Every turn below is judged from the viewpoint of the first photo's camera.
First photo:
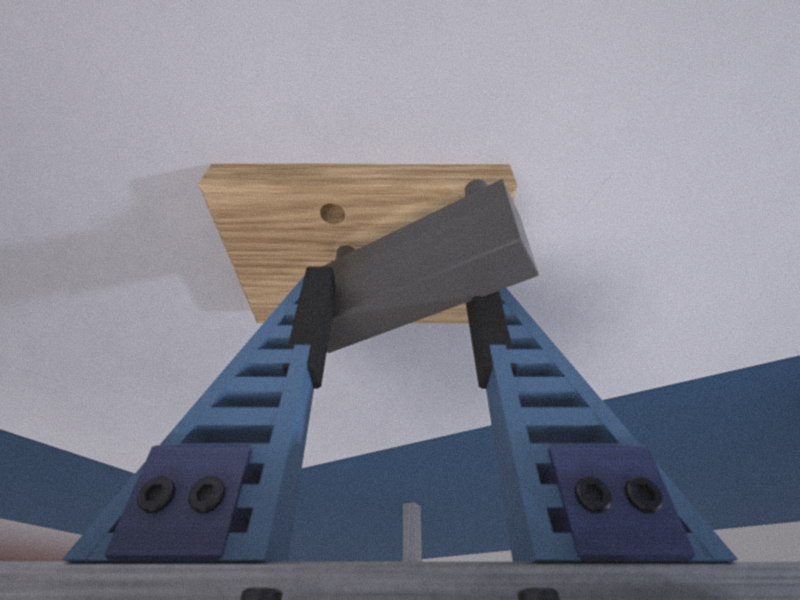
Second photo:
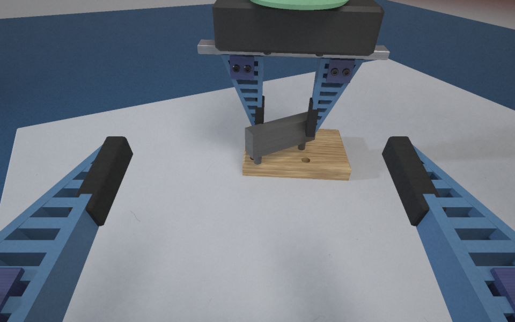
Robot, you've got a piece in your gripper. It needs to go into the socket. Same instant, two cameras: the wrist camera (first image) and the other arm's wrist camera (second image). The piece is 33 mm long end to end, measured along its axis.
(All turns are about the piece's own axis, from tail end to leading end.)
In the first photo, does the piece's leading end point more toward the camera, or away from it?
away
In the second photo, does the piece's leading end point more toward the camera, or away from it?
away
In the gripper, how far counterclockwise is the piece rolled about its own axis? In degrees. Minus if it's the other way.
32
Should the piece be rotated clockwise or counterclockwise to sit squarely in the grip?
clockwise
